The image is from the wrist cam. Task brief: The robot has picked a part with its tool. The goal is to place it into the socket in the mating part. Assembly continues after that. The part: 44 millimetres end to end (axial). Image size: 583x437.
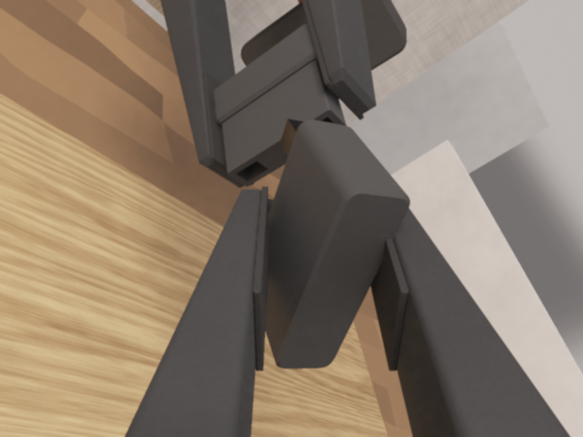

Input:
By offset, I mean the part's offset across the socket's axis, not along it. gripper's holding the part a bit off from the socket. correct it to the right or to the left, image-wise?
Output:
to the right
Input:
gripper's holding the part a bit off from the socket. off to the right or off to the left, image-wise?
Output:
to the left
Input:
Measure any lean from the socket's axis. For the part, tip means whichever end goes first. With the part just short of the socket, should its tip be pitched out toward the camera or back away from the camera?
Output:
Out toward the camera
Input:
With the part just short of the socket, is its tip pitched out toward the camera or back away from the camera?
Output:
Back away from the camera
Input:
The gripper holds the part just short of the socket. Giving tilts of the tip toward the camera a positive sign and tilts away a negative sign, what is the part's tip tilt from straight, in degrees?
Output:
-19°
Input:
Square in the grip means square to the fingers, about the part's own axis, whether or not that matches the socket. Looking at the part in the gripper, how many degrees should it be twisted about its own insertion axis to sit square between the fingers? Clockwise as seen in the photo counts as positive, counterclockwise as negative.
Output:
-17°
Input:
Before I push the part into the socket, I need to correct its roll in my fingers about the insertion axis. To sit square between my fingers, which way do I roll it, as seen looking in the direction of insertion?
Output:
Counterclockwise
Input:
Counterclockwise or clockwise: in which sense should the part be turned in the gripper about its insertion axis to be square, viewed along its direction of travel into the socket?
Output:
Counterclockwise
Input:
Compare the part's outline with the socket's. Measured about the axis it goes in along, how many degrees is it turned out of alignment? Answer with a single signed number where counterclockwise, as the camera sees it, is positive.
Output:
+31 degrees
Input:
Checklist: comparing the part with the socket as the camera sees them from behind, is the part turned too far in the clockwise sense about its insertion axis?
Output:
No
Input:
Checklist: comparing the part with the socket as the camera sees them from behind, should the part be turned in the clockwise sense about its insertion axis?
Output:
Yes
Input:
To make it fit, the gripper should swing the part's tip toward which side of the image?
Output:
Right
